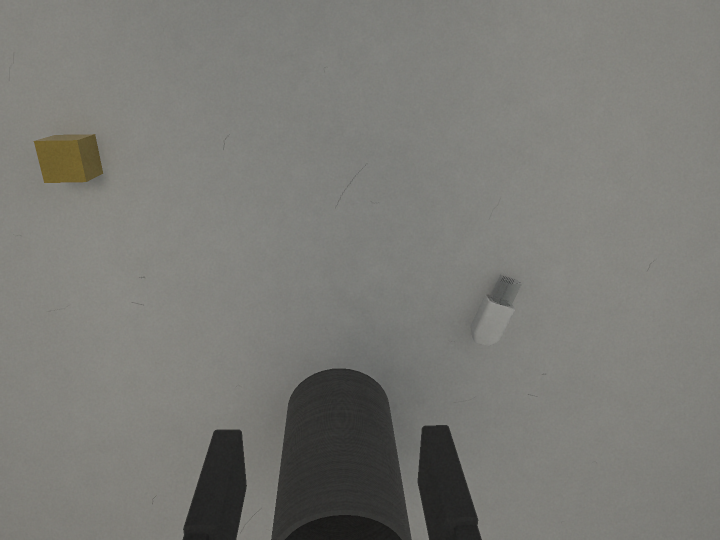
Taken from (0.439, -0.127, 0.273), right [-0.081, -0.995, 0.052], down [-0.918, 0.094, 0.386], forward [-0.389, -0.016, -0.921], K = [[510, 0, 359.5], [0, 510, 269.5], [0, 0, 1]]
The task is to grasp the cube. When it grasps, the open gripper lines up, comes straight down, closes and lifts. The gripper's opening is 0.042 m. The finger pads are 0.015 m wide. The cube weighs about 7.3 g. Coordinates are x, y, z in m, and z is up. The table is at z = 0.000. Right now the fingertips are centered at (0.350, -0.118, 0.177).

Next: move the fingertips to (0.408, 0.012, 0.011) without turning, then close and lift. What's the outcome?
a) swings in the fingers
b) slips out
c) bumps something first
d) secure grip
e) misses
d

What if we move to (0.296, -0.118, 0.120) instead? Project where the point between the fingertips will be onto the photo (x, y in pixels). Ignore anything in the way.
(346, 458)

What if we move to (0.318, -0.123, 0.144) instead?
(357, 458)

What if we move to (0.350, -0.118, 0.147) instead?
(332, 382)

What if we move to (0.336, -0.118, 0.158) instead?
(337, 448)

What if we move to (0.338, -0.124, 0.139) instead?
(356, 399)

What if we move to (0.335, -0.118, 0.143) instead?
(337, 416)
